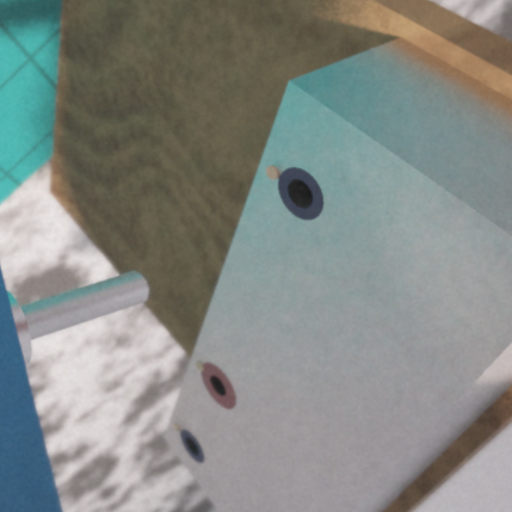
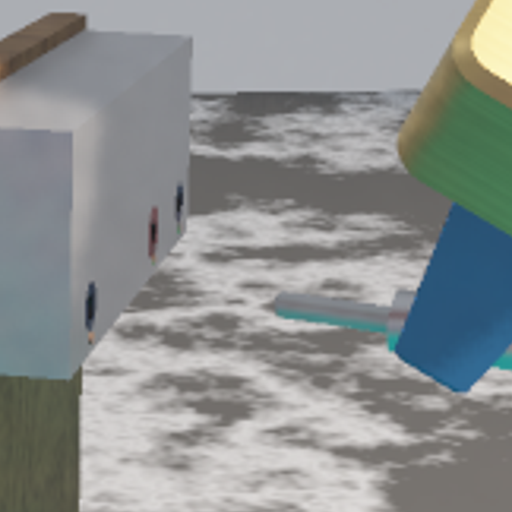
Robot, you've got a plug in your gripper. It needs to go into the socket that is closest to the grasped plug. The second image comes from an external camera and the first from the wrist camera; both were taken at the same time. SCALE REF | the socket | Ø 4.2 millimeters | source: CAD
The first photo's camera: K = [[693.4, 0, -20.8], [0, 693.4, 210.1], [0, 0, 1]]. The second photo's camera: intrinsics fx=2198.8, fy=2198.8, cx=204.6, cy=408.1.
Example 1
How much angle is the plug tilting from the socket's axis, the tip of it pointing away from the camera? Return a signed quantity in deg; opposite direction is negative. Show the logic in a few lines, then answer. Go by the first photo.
If it were straight, the plug would be seen about 63° from end-on
It's seen about 56° from end-on
Its back end leans 63 - 56 = 7° nearer to the camera, so its tip points further from the camera
=> 7
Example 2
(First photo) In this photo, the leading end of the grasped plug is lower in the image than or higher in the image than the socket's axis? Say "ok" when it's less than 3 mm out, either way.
ok
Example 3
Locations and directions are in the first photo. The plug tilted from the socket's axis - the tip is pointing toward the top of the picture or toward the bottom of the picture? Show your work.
Tip at (141, 285)
10 mm back along its center line: (71, 308)
If it were straight, that would be at (71, 318)
The difference has a component of 9.0 px toward the top of the picture
At about 8.8 px/mm, that's 9.0 / 8.8 = 1.0 mm
Its back end leans asin(1.0 / 10) = 6° that way, so its tip points toward the bottom of the picture
=> down
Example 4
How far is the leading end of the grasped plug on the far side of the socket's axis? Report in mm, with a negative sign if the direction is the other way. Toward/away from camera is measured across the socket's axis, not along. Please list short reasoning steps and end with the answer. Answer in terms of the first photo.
The first photo: tip at (141, 285), socket at (300, 193)
The second photo: tip at (276, 303), socket at (90, 306)
Let g be the gap along the axis, d the offset away from the first photo's camera, and s the offset downward in the first photo
s ≈ 2.2 mm
In the first photo it looks 20.4 mm out along the axis: 0.76 g + 0.65 d - 0.01 s = 20.4
In the second photo it looks 27.3 mm out along the axis: 0.98 g + 0.19 d + 0.05 s = 27.3
Solving: g = 28.0 mm, d = -1.3 mm
=> -1.3
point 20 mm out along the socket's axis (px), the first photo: (181, 247)
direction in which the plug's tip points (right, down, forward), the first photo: [0.90, -0.22, 0.39]
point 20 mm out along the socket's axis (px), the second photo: (222, 316)
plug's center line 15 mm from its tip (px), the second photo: (374, 317)
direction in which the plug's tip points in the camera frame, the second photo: [-0.95, -0.15, 0.28]
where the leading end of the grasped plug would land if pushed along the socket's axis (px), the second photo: (90, 290)
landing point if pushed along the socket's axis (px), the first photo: (314, 205)
